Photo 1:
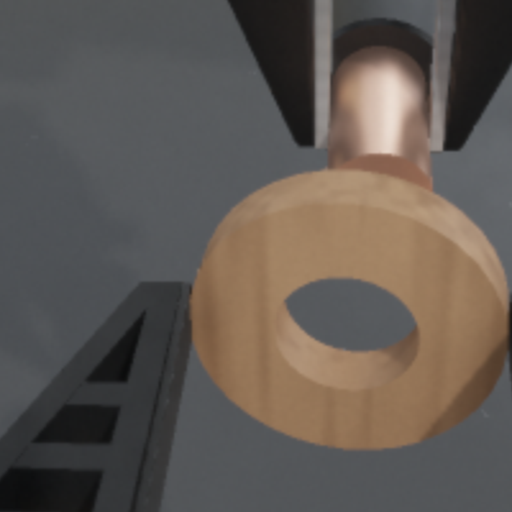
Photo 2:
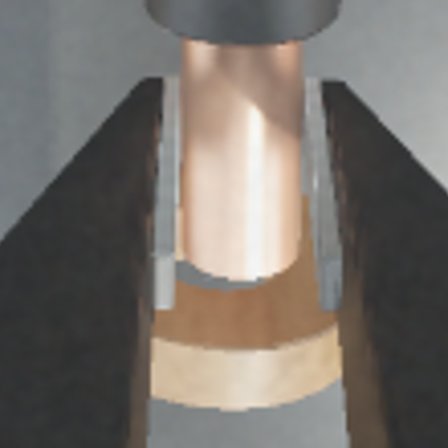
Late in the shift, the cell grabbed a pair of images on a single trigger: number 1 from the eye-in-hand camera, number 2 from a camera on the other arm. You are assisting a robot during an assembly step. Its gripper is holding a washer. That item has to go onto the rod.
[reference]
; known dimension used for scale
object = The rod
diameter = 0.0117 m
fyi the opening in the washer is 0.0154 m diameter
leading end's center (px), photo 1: (353, 298)
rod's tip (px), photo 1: (379, 198)
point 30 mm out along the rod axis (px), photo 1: (379, 392)
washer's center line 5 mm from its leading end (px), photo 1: (347, 327)
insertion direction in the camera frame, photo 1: [0.03, -0.59, 0.81]
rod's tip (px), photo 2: (240, 243)
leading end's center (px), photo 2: (215, 246)
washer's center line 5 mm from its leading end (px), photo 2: (210, 289)
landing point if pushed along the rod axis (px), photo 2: (215, 194)
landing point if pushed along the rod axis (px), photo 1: (354, 264)
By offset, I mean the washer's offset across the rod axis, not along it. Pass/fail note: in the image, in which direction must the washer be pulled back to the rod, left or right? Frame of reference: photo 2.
Right
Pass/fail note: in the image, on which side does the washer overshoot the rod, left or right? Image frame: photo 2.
Left
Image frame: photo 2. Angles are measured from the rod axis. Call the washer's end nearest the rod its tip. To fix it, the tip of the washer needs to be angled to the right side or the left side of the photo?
It needs to be angled to the left side.
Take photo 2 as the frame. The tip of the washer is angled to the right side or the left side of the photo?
It is angled to the right side.
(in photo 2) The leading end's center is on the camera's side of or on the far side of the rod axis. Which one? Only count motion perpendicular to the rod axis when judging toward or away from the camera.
far side
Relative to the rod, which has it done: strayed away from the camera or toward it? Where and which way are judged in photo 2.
away
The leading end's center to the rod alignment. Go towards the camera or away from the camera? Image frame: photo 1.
towards
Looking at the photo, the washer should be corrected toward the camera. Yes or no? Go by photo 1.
Yes
